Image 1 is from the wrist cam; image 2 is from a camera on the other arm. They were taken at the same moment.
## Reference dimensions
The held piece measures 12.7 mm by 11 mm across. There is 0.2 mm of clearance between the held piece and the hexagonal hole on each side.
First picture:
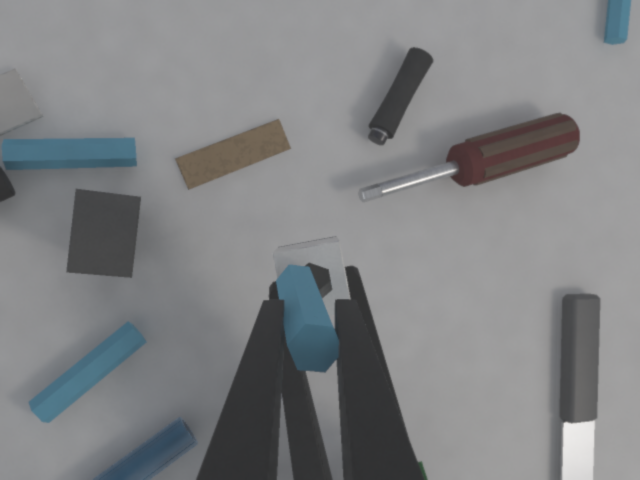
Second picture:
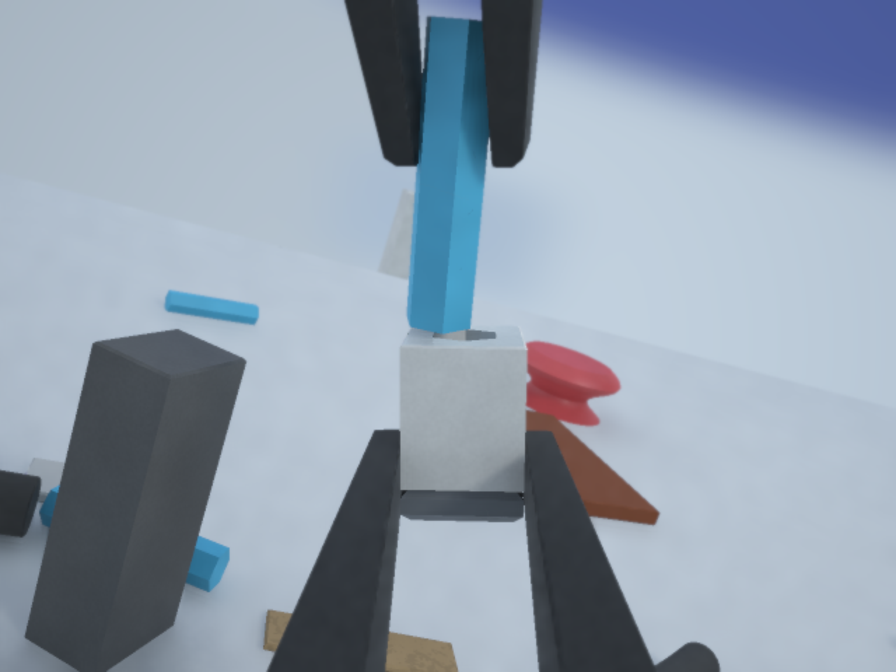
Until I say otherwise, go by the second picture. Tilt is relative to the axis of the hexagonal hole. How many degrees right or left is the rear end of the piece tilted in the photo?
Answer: 4° right.
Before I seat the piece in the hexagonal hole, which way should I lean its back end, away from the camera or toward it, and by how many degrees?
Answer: Away from the camera, by 11 degrees.
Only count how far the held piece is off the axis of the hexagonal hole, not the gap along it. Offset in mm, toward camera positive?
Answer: -1.4 mm
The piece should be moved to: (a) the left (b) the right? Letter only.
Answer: b
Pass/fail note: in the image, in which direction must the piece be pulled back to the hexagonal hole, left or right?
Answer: Right
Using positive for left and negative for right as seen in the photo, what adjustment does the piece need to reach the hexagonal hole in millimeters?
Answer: -4.9 mm
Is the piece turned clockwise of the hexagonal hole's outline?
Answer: No.
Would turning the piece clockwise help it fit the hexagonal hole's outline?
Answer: Yes.
